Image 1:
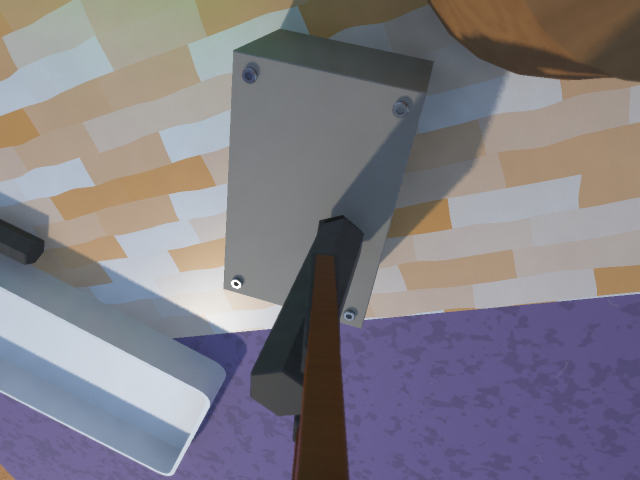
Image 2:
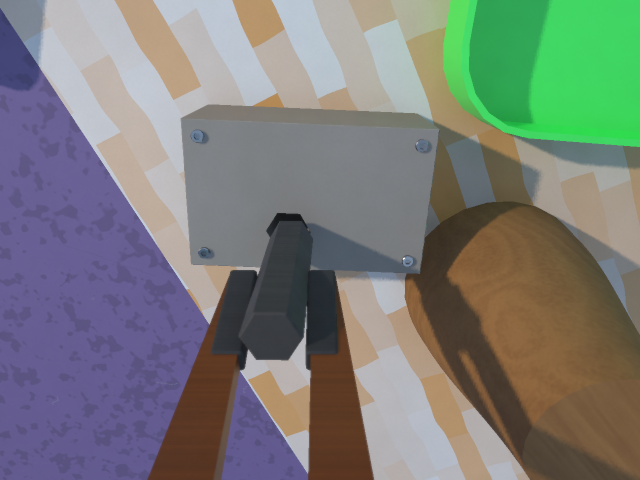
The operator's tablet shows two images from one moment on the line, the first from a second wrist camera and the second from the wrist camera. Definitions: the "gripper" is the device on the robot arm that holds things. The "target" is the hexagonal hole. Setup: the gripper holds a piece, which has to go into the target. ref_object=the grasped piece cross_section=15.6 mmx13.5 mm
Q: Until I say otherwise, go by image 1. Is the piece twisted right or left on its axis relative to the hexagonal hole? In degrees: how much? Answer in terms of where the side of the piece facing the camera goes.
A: 2° left
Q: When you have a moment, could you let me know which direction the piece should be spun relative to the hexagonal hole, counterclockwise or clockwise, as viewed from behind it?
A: Clockwise
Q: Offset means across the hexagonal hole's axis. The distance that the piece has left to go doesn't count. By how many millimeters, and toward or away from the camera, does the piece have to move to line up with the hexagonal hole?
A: 1.5 mm away from the camera.
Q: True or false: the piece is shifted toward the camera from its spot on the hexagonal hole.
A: True
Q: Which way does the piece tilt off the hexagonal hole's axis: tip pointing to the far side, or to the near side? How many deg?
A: 1° to the near side
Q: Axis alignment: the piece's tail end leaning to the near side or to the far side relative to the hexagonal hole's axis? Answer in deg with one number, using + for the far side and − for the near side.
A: 1
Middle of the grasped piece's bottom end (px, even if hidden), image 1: [341, 238]
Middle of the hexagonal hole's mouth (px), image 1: [338, 236]
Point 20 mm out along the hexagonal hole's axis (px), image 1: [323, 271]
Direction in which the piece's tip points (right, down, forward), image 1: [0.25, -0.53, 0.81]
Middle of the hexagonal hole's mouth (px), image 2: [288, 231]
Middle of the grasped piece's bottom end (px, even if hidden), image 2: [291, 238]
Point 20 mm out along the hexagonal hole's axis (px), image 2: [284, 254]
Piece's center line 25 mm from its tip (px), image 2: [285, 268]
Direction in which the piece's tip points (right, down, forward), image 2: [0.02, -0.38, 0.92]
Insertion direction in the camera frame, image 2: [0.01, -0.38, 0.92]
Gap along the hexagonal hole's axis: 2.6 mm
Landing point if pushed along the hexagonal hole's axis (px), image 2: [291, 235]
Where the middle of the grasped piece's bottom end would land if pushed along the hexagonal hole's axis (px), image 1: [343, 234]
